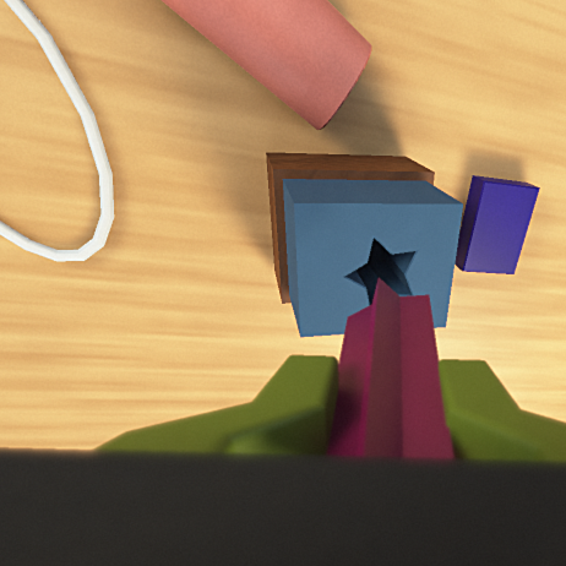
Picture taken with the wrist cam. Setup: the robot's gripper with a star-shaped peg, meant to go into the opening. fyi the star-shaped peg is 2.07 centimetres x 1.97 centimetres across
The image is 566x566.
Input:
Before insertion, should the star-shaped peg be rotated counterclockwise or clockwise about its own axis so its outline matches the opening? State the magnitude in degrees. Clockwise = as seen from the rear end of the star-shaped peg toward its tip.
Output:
clockwise, 2°
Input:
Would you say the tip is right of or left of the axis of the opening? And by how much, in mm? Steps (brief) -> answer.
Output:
Tip at (391, 316), opening at (384, 275)
Gap along the axis ≈ 29.0 mm
Pushed straight in, it lands at (365, 275)
Its miss has a component of 19.1 px left
Scale that way ≈ 3.27 px/mm
Offset = 19.1 / 3.27 = 5.8 mm
Answer: left, 5.8 mm
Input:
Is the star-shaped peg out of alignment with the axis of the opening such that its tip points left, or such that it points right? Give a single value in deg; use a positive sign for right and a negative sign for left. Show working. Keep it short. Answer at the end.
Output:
Tip at (391, 316)
50 mm back along its center line: (389, 447)
If it were straight, that would be at (473, 444)
The difference has a component of 81.3 px left
At about 5.85 px/mm, that's 81.3 / 5.85 = 13.9 mm
Its rear end leans asin(13.9 / 50) = 16° that way, so its tip points right
Answer: 16
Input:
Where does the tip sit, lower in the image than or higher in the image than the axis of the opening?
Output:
higher
